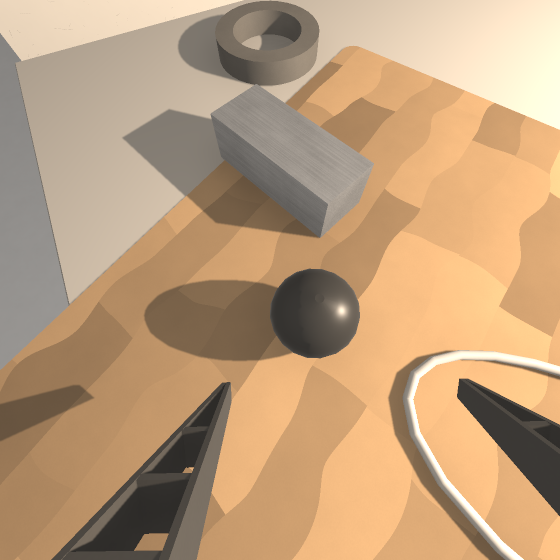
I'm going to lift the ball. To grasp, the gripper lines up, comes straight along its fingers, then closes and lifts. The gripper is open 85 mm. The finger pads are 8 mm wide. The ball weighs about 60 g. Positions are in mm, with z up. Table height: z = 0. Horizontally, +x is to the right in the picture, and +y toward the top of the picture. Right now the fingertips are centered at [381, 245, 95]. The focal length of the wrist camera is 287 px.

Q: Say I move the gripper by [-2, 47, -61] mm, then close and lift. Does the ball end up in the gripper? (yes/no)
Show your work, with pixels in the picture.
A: Open fingertips: [248, 315] and [383, 312]
Their height above the table: 34 mm
Way in: clear.
The fingers overlap it by 23 mm from their tips.
Width at the pads: 55 mm
Once gripped, the pads press on it about 15° from head-on.
Weight: about 60 g
Center of mass: [314, 312]
The pads can hold that.
Answer: yes

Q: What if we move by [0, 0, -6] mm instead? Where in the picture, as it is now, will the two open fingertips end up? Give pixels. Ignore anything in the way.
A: [233, 391] and [449, 388]

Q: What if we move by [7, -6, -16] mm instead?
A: [252, 408] and [456, 404]

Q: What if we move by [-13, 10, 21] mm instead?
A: [182, 355] and [446, 350]

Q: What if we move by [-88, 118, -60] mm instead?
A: [133, 219] and [250, 217]

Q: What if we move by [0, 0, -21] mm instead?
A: [238, 392] and [431, 389]

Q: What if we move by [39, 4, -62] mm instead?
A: [316, 386] and [463, 383]
